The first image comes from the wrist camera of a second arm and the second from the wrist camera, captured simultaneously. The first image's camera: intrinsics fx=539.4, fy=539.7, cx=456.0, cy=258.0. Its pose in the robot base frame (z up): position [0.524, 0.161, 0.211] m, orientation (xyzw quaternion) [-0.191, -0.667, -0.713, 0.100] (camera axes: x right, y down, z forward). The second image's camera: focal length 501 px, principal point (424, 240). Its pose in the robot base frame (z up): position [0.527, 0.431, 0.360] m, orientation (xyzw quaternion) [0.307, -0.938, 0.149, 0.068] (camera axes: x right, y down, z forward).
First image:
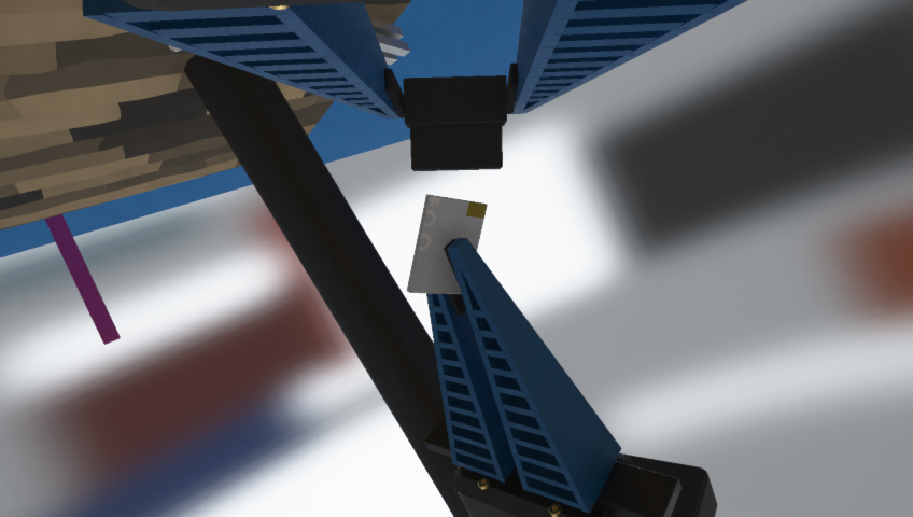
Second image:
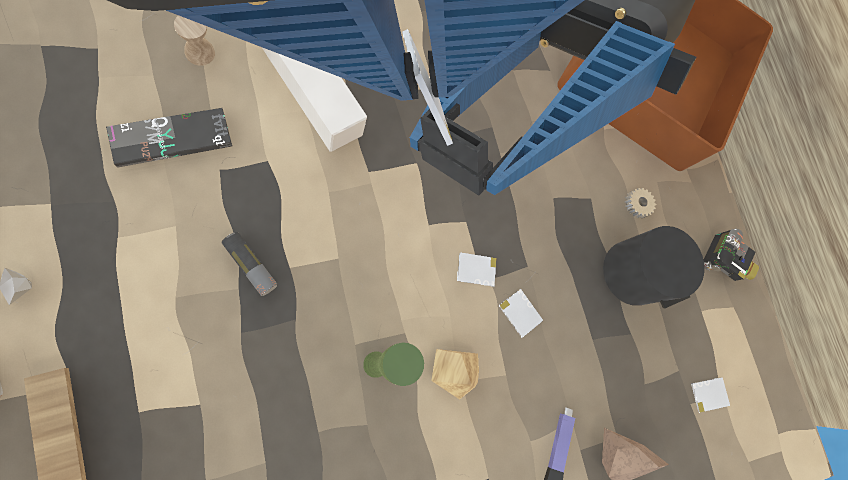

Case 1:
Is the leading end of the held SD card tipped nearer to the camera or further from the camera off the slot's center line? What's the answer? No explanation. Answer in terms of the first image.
Nearer
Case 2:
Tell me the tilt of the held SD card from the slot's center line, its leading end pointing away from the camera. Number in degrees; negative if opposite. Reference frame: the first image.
-5.6
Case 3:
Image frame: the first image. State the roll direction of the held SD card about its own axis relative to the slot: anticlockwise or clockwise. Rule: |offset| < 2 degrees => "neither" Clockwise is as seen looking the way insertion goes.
Clockwise
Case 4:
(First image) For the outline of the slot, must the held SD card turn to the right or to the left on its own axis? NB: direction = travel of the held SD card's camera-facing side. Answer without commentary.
Left
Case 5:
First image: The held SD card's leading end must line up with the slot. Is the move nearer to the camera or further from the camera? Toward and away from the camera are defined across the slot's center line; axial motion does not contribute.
Nearer
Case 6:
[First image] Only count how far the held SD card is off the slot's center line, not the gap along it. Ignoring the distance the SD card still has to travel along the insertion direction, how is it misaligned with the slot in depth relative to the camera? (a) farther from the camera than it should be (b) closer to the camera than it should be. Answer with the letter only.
a
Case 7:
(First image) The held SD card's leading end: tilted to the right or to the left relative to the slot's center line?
Right
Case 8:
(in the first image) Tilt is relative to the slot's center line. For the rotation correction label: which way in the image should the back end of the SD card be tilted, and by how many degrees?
Right, 13.7°
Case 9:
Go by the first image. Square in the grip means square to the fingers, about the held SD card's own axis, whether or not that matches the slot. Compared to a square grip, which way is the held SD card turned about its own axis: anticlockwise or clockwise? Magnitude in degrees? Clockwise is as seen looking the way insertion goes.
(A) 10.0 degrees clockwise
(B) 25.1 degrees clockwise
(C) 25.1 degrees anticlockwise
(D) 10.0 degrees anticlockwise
D
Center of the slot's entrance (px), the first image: (457, 169)
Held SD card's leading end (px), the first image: (458, 199)
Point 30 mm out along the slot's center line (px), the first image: (459, 264)
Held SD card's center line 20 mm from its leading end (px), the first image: (445, 258)
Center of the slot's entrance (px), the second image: (453, 129)
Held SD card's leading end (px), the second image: (443, 121)
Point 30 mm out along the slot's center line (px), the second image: (448, 69)
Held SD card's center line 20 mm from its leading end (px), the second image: (424, 80)
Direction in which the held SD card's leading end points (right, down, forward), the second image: [0.34, 0.49, 0.80]
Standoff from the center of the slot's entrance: 9.1 mm
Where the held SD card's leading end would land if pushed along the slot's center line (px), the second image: (445, 137)
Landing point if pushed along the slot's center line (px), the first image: (457, 170)
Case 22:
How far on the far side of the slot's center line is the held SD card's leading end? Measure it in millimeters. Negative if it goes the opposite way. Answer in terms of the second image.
-3.7
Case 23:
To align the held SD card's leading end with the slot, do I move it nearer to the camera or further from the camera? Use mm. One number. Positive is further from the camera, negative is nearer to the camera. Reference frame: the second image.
+3.7
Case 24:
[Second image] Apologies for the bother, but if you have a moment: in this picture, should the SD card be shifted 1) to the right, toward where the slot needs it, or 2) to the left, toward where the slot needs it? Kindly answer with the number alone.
1
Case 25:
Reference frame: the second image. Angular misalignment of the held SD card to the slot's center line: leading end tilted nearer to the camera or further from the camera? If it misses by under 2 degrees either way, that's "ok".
Nearer
